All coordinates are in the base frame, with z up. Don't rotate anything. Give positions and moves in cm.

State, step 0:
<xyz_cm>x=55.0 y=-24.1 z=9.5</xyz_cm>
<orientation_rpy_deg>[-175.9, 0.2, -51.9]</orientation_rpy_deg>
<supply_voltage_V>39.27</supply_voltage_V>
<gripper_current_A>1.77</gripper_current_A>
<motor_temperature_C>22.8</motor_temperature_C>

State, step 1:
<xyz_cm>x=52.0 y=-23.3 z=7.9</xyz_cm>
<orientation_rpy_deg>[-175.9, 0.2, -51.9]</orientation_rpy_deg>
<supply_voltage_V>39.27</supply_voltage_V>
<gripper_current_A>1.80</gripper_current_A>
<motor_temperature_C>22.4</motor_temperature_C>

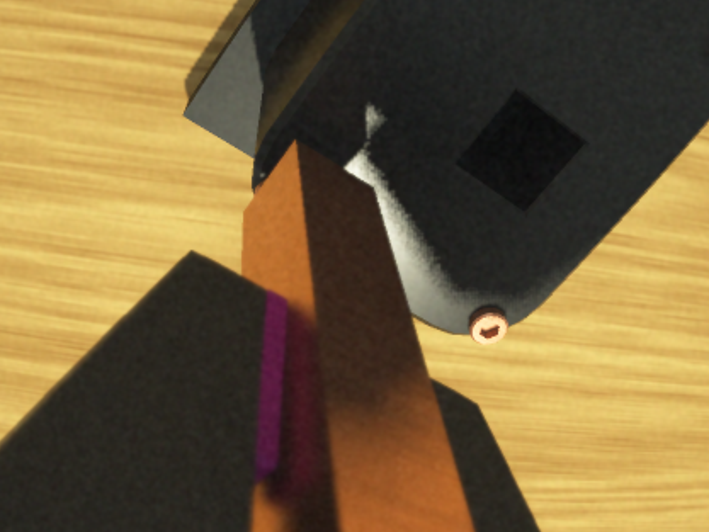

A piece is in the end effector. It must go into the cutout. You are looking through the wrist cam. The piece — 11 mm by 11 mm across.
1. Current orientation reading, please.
[-175.9, 0.2, -51.9]
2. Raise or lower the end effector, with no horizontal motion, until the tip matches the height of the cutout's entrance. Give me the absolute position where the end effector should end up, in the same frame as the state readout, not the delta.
x=52.0 y=-23.3 z=7.2
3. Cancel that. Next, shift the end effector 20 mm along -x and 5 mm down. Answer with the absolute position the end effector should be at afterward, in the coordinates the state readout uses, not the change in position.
x=50.0 y=-23.3 z=7.4
